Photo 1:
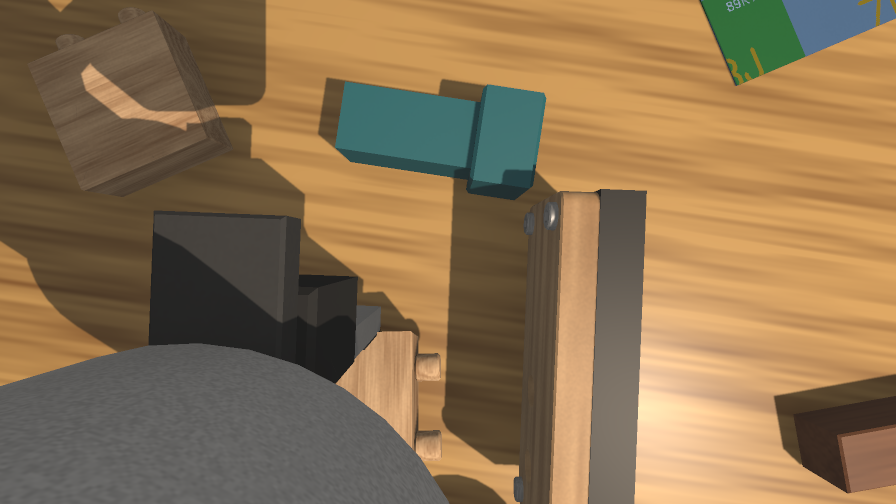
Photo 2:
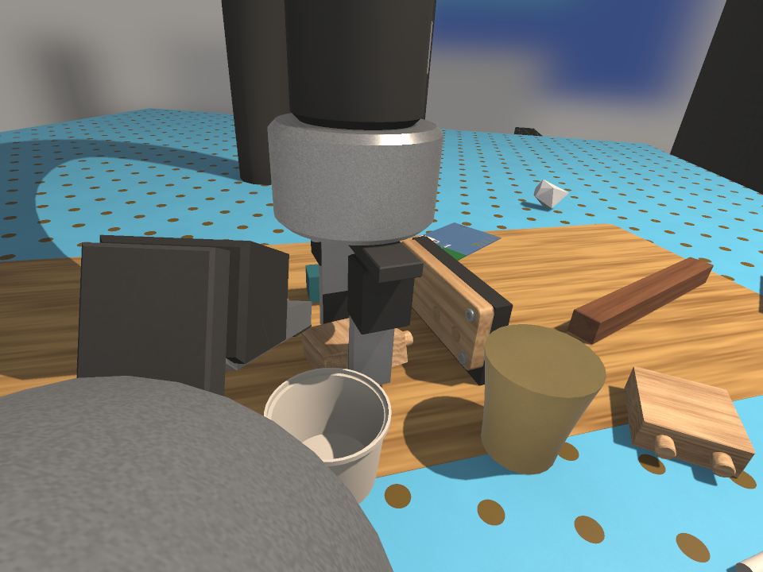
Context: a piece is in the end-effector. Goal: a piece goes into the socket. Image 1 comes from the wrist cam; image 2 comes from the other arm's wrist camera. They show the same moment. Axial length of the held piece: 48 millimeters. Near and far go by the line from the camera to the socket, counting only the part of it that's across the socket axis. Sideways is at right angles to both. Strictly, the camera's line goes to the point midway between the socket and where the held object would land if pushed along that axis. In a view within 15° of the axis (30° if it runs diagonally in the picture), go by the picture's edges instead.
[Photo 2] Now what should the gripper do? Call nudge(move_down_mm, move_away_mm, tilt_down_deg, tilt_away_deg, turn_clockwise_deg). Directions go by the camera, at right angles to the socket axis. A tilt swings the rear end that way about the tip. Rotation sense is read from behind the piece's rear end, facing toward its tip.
nudge(0.5, -5.2, -4, 2, 16)

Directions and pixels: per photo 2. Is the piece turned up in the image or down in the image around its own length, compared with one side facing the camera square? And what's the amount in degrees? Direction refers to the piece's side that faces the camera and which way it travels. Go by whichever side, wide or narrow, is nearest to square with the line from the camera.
down, 24°

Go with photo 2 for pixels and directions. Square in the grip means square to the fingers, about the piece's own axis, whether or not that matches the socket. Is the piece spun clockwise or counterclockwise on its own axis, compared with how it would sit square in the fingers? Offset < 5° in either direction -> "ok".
counterclockwise
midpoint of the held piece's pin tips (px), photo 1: (440, 405)
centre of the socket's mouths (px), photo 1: (529, 428)
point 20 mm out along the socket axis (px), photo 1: (456, 425)
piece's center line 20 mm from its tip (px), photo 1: (370, 406)
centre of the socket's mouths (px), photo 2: (445, 323)
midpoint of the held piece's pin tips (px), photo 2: (400, 331)
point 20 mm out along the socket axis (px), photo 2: (412, 330)
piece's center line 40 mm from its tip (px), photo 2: (329, 352)
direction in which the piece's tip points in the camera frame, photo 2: [0.90, -0.21, 0.38]
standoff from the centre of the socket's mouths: 24 mm
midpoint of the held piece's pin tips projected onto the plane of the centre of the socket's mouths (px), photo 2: (440, 323)
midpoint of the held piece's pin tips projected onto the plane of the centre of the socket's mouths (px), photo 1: (528, 408)

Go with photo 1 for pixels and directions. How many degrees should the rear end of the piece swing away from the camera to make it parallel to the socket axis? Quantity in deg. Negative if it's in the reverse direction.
-4

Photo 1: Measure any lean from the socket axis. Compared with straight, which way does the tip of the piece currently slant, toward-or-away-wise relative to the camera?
Toward the camera

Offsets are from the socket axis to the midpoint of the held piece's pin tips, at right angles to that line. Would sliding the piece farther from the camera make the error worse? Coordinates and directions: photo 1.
Yes
